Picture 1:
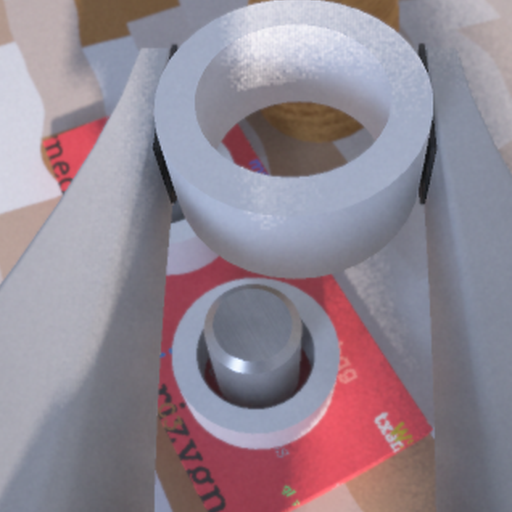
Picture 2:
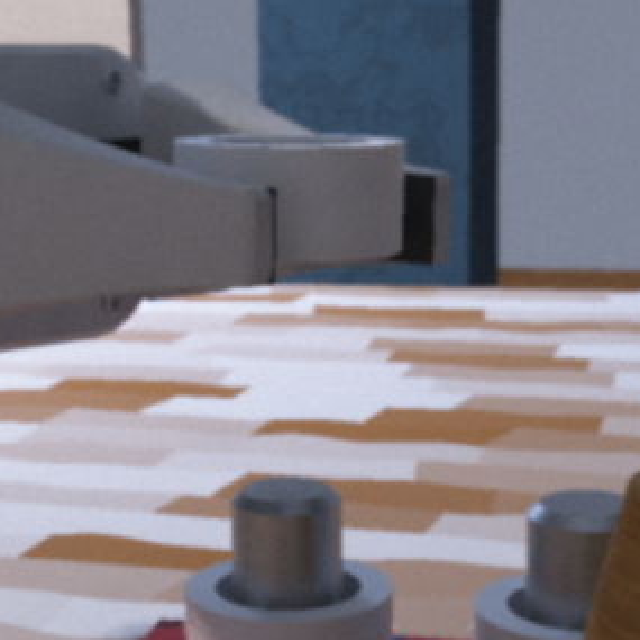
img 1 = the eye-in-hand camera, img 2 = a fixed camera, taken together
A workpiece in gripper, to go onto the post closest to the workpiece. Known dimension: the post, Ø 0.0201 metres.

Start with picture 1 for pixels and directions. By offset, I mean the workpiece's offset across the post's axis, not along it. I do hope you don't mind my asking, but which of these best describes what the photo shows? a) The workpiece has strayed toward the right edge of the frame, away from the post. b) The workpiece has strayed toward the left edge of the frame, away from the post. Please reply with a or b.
a
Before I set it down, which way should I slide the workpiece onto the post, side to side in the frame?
Left
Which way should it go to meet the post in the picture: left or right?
Left
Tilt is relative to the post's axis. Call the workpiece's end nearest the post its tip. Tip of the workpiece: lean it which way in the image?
Left
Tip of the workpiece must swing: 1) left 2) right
1
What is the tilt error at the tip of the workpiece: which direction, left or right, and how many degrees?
Right, 3°
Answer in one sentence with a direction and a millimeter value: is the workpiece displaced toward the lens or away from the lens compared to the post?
It is displaced 8 mm away from the lens.
